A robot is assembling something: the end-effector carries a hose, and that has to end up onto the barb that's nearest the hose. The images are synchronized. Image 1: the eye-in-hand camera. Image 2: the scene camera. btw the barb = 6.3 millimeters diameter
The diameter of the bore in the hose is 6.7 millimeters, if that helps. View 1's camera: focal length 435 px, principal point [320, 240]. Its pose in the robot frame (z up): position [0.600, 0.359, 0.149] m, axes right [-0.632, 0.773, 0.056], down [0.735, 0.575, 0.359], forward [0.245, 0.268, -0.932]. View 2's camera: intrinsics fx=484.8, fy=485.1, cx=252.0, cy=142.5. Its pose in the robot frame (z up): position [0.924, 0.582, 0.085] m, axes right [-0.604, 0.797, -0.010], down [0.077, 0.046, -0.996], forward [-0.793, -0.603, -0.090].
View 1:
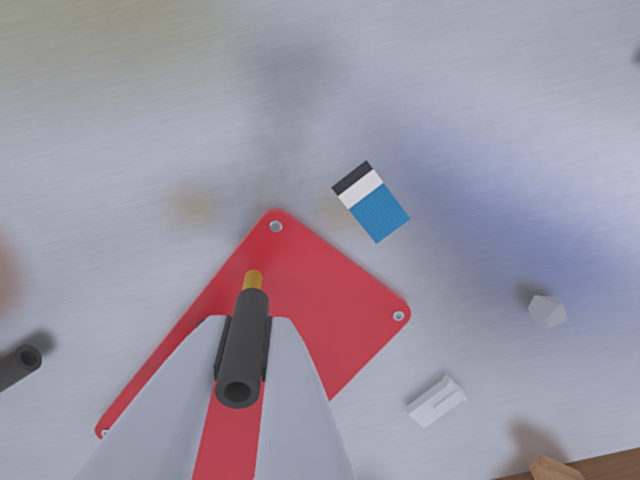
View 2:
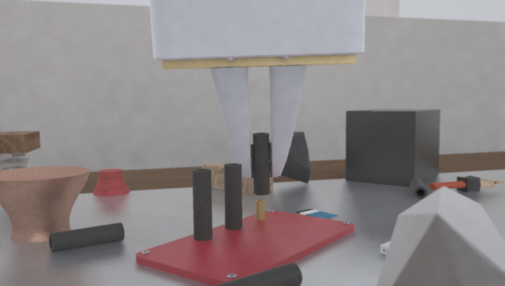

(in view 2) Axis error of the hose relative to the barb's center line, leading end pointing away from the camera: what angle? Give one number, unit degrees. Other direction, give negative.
4

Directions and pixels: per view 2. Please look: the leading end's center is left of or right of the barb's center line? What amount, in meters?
Right, 0.0013 m

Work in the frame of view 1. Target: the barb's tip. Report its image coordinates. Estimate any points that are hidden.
[250, 294]

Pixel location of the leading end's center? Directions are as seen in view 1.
[252, 301]

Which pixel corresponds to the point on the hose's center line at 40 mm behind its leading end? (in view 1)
[237, 391]

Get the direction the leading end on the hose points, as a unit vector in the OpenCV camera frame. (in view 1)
[-0.05, -0.42, 0.91]

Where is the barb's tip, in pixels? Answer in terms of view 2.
[260, 200]

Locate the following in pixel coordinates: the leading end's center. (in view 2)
[261, 193]

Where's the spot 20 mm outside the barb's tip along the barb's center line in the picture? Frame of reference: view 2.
[259, 170]

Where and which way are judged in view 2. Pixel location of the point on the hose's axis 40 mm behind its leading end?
[260, 134]

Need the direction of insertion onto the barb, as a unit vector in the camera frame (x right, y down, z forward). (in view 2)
[0.01, 1.00, 0.09]

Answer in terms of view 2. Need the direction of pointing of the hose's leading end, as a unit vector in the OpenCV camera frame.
[0.02, 0.99, 0.16]

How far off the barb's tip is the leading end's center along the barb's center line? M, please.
0.0048 m

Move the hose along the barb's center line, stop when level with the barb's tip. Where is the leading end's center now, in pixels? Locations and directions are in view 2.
[261, 200]

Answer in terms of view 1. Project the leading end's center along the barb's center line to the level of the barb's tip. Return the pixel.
[254, 294]

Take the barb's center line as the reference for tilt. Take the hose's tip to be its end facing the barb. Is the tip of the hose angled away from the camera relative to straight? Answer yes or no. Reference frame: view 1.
no

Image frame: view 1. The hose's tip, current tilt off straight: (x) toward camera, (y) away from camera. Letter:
x
